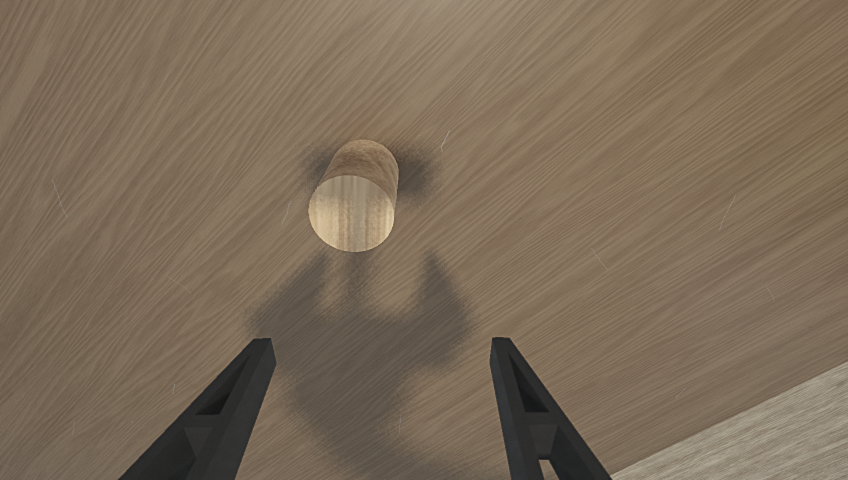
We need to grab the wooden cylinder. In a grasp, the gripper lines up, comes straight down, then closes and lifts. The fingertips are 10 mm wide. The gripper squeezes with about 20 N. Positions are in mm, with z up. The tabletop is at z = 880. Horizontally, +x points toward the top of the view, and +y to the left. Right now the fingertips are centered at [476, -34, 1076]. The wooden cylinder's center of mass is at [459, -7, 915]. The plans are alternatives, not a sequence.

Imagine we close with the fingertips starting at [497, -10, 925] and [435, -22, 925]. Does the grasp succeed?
Yes.

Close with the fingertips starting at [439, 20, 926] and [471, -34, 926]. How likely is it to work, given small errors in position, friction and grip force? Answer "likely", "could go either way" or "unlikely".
likely

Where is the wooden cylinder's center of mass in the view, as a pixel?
[359, 191]

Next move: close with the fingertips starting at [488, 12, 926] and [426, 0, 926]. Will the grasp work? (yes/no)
yes

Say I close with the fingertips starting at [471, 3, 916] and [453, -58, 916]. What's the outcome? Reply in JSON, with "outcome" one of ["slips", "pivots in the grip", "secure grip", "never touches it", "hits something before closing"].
{"outcome": "hits something before closing"}

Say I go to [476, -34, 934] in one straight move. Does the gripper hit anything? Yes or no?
Yes
